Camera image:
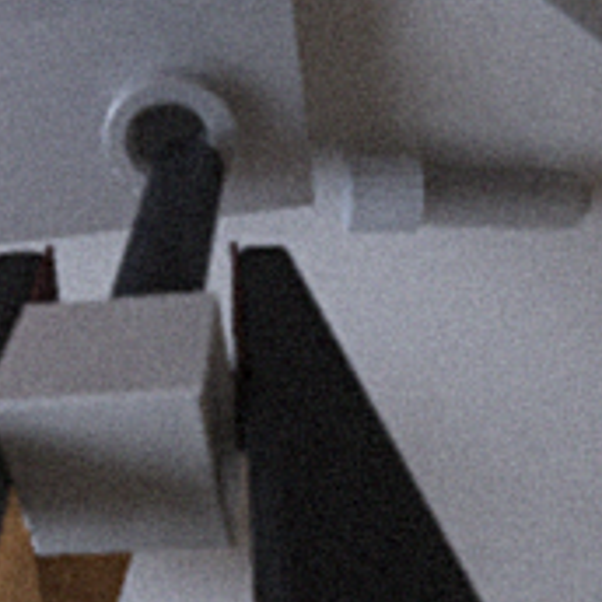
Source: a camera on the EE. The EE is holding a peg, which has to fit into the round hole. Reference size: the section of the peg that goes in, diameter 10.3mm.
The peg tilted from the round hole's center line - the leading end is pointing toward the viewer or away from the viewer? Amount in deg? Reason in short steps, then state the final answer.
Leading end at [188, 170]
50 mm back along its center line: [124, 435]
If it were straight, that would be at [168, 432]
The difference has a component of 8.1 px away from the viewer
At about 8.35 px/mm, that's 8.1 / 8.35 = 1.0 mm
Its back end leans asin(1.0 / 50) = 1° that way, so its leading end points toward the viewer
So: toward, 1°
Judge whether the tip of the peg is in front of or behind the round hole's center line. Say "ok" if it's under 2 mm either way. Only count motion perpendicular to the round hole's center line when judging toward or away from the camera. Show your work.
Leading end at [188, 170], round hole at [171, 142]
Gap along the axis ≈ 2.1 mm
Pushed straight in, it lands at [189, 163]
Its miss has a component of 19.2 px away from the viewer
Scale that way ≈ 6.4 px/mm
Offset = 19.2 / 6.4 = 3.0 mm
So: behind
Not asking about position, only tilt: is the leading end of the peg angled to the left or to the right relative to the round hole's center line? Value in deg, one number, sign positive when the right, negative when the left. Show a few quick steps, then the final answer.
Leading end at [188, 170]
50 mm back along its center line: [124, 435]
If it were straight, that would be at [168, 432]
The difference has a component of 44.1 px to the left
At about 11.19 px/mm, that's 44.1 / 11.19 = 3.9 mm
Its back end leans asin(3.9 / 50) = 4° that way, so its leading end points to the right
So: 4
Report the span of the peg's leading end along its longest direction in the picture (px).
74 px
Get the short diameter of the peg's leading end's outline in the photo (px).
64 px
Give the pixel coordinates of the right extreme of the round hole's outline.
[210, 146]
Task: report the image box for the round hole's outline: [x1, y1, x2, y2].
[132, 106, 210, 176]
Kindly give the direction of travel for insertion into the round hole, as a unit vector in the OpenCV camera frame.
[0.01, -0.46, 0.89]
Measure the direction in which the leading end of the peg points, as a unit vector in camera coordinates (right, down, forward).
[0.09, -0.47, 0.88]
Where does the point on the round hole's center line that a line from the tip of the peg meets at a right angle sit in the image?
[170, 149]
